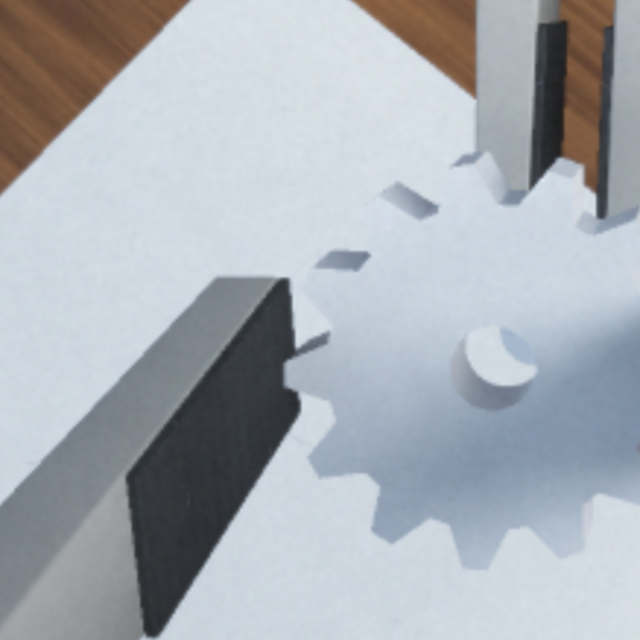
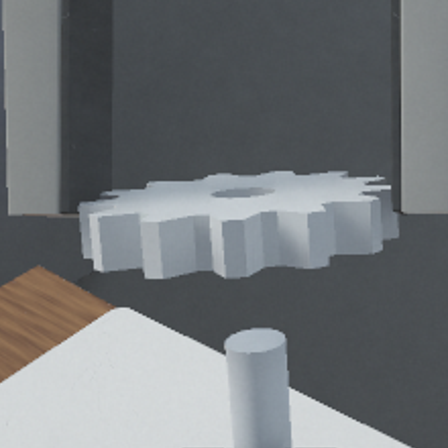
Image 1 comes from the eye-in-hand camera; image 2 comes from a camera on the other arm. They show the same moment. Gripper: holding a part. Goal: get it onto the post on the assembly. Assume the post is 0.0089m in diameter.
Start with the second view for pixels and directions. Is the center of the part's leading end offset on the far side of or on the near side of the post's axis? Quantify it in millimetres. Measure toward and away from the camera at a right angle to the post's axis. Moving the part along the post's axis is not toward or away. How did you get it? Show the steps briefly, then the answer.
The second view: leading end at (246,242), post at (255,340)
The first view: leading end at (506,345), post at (536,329)
Let g be the gap along the axis, d the offset away from the second view's camera, and s the offset to the right in the second view
s ≈ -0.3 mm
In the second view it looks 14.2 mm out along the axis: 0.92 g + 0.4 d = 14.2
In the first view it looks -1.0 mm across the axis (right is positive): 0.84 d - 0.54 s = -1.0
Solving: g = 16.0 mm, d = -1.4 mm
Answer: near side, 1.4 mm
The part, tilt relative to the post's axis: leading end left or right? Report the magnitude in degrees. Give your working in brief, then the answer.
Leading end at (246,242)
10 mm back along its center line: (241,173)
If it were straight, that would be at (241,175)
The difference has a component of 0.0 px right
At about 7.23 px/mm, that's 0.0 / 7.23 = 0.0 mm
Its tail end leans asin(0.0 / 10) = 0° that way
Answer: 0°
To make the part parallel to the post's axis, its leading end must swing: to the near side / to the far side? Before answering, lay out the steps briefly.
Leading end at (246,242)
10 mm back along its center line: (241,173)
If it were straight, that would be at (241,175)
The difference has a component of 2.0 px to the far side
At about 1.73 px/mm, that's 2.0 / 1.73 = 1.2 mm
Its tail end leans asin(1.2 / 10) = 7° that way, so its leading end points to the near side
Answer: far side
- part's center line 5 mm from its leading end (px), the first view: (497,361)
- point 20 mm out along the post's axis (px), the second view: (246,213)
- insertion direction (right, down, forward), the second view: [0.00, 0.96, 0.27]
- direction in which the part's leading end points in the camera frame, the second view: [0.03, 0.99, 0.16]
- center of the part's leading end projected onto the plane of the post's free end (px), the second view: (253,344)
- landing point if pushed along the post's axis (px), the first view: (536,317)
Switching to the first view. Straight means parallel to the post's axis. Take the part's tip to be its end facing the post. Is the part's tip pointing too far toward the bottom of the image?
No
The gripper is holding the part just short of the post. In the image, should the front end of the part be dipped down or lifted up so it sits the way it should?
down
